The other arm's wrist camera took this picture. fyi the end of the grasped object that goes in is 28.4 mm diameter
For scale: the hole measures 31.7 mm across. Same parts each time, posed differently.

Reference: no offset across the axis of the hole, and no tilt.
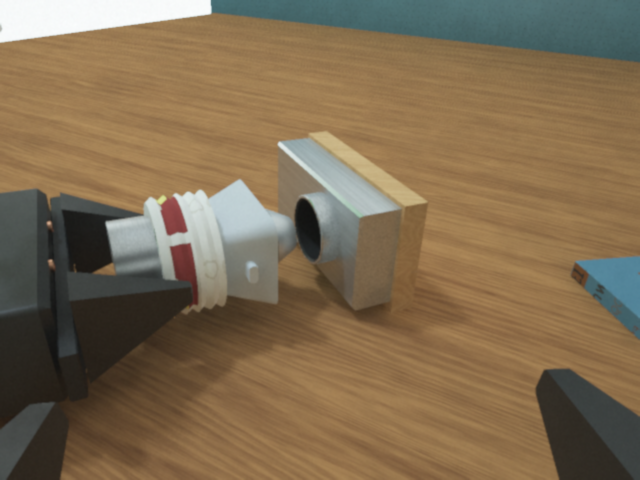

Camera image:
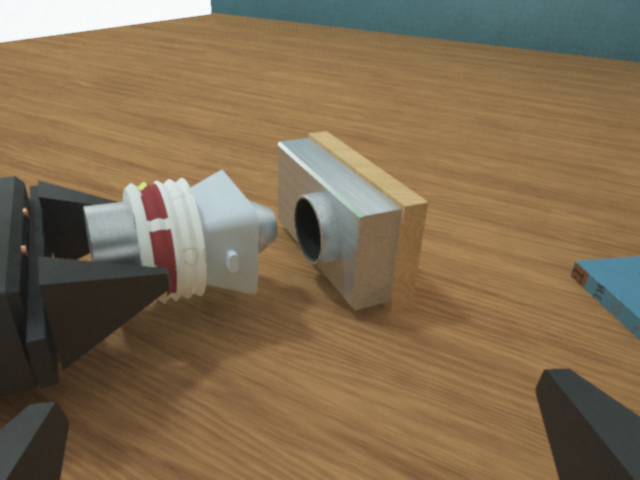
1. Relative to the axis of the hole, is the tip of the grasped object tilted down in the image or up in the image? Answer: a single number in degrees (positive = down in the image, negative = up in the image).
1
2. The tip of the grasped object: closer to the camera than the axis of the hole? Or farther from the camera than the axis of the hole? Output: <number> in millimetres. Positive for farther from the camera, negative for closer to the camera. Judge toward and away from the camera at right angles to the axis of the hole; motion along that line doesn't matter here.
3

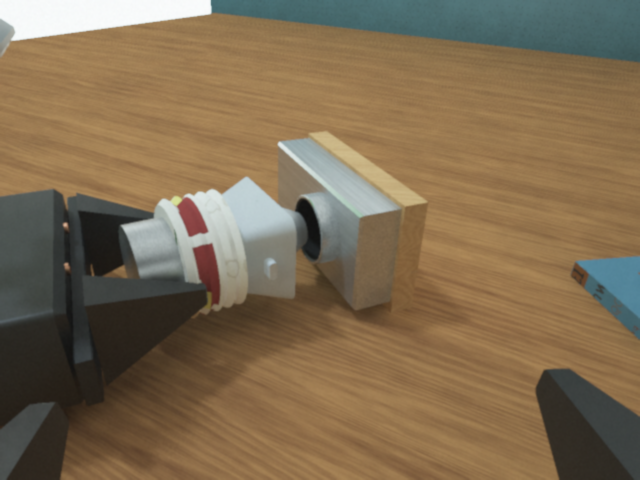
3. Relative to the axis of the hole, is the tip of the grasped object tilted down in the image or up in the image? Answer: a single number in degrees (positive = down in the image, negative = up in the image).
-3
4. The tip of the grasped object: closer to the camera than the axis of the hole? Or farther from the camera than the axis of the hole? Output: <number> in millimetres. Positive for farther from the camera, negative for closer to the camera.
2

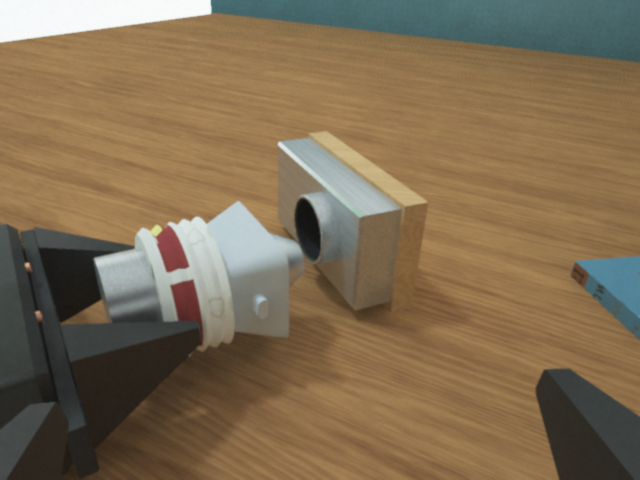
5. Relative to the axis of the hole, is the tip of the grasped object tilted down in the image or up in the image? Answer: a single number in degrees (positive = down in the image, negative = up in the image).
-3
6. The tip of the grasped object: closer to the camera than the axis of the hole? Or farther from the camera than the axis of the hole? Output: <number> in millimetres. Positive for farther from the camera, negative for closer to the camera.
-20

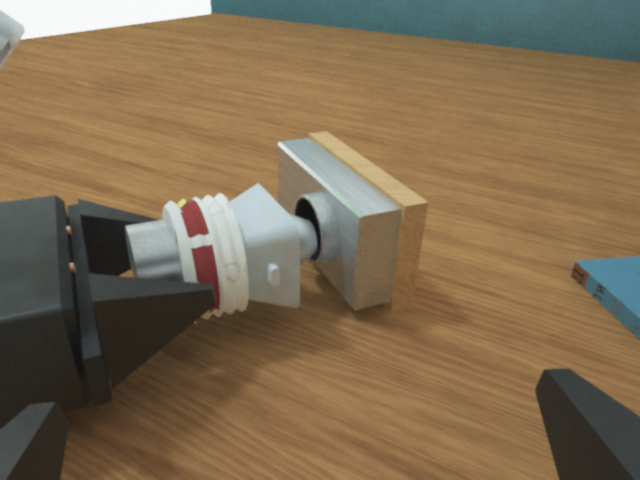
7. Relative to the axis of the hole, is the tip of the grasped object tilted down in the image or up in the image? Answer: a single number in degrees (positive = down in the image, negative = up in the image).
0
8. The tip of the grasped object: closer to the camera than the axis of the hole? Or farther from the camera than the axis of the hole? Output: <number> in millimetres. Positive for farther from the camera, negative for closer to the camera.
-7

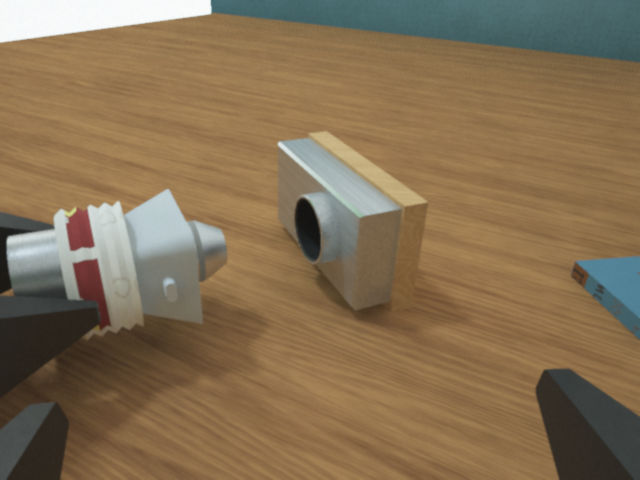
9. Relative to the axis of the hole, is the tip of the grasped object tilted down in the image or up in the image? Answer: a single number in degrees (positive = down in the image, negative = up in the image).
0
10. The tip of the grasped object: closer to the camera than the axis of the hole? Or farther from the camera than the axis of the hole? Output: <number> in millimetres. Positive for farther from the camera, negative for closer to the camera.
-5

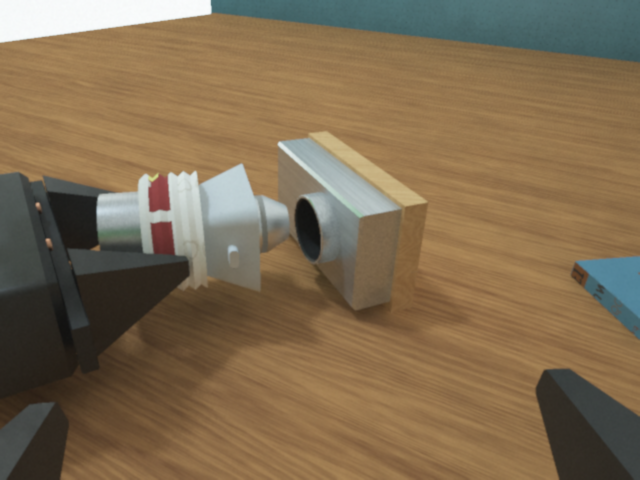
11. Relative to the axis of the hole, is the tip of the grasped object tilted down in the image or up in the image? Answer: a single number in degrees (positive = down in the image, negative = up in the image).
5
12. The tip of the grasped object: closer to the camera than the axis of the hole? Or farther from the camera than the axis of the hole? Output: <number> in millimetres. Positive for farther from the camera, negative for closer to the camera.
-4

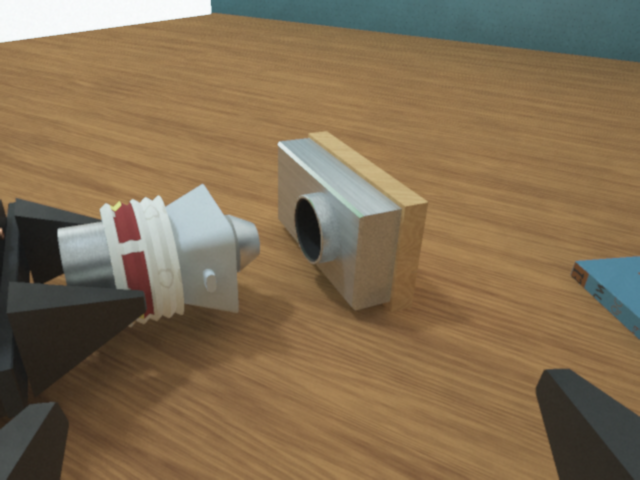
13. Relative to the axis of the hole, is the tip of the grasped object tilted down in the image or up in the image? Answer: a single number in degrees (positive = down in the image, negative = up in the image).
0
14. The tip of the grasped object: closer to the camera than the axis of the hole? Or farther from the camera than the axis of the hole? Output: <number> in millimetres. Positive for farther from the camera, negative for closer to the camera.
0
